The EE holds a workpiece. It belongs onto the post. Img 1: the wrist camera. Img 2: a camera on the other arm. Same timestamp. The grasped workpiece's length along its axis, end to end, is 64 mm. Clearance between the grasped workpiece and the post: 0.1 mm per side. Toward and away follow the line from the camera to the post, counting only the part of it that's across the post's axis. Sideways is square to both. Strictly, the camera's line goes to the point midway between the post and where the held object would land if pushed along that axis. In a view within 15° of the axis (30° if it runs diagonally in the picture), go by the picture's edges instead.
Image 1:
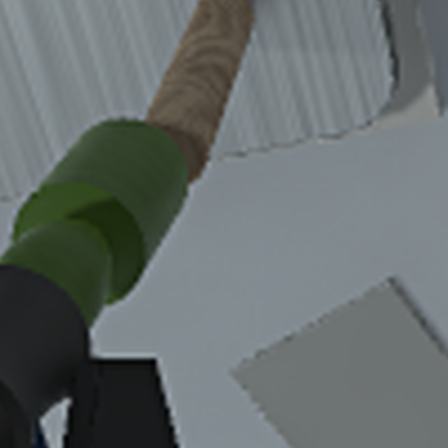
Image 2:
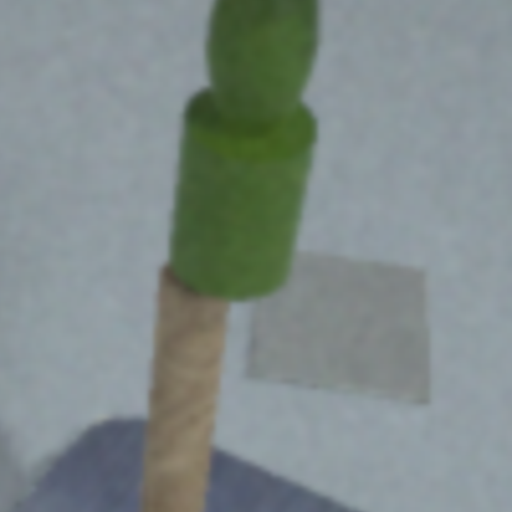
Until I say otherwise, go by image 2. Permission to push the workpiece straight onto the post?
No. Tilt the workpiece's rear end 5.1 deg away from the camera, pivoting on its leading end. Move the workpiece 3.5 mm left and 1.6 mm away from the camera. Then slide it straight on.

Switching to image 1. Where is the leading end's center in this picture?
[129, 175]

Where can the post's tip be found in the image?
[168, 156]

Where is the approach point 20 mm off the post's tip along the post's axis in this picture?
[135, 240]

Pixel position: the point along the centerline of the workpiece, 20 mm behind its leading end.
[74, 251]

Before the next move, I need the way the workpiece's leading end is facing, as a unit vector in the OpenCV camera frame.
[0.22, -0.36, 0.91]

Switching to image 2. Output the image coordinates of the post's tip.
[196, 272]

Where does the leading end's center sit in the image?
[229, 259]

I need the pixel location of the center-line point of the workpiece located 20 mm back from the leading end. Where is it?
[252, 110]

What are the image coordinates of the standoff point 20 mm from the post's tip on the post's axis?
[211, 118]

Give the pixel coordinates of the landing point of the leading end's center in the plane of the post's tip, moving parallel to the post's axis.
[226, 285]

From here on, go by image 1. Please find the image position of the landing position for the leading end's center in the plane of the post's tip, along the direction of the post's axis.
[135, 162]

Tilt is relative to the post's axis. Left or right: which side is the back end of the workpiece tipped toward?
Left
